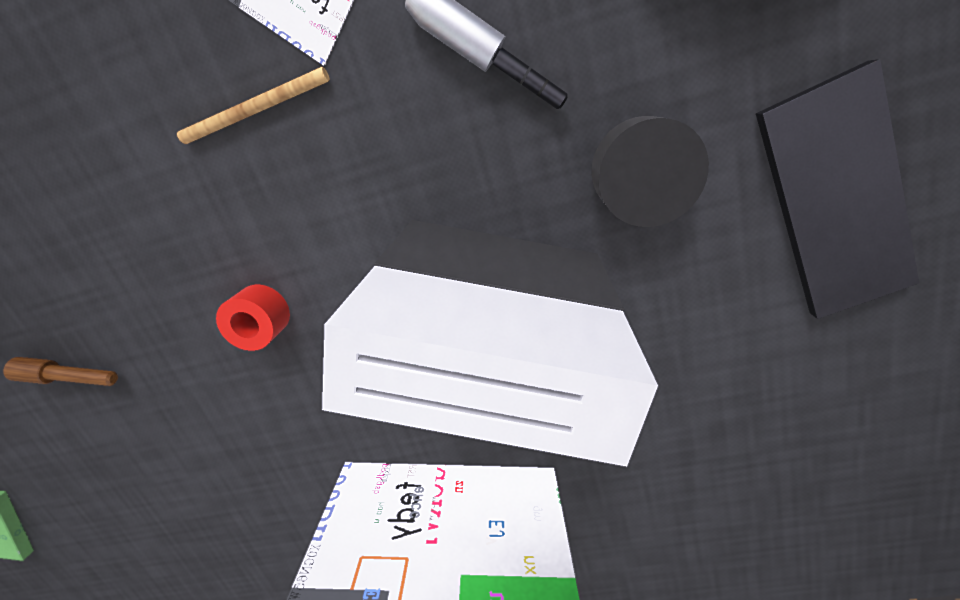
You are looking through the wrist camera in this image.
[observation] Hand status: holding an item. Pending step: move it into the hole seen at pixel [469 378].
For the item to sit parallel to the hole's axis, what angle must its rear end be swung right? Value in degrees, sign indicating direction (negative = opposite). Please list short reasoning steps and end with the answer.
Tip at (449, 466)
30 mm back along its center line: (437, 568)
If it were straight, that would be at (428, 574)
The difference has a component of 8.0 px right
At about 5.0 px/mm, that's 8.0 / 5.0 = 1.6 mm
Its rear end leans asin(1.6 / 30) = 3° that way, so its tip points left
Answer: -3
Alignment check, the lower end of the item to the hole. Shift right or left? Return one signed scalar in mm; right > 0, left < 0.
0.9
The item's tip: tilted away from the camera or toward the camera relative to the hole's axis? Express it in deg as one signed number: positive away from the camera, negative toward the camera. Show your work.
If it were straight, the item would be seen about 44° from end-on
It's seen about 40° from end-on
Its rear end leans 44 - 40 = 4° toward the camera, so its tip points away from the camera
Answer: 4
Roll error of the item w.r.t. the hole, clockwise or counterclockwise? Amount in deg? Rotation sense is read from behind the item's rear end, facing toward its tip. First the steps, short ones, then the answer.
Across its tip, its midline runs from (350, 463) to (548, 468)
Matched to the hole, that would run from (350, 451) to (546, 480)
So it's rolled about 8° counterclockwise
Answer: 8° counterclockwise
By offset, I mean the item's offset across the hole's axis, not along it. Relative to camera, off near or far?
Far
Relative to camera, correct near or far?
Near
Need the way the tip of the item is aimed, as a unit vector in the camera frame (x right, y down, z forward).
[0.02, -0.34, 0.94]
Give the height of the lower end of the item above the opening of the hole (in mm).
1.9
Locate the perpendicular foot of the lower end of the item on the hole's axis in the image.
(468, 383)
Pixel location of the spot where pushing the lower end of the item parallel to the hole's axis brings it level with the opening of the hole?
(450, 461)
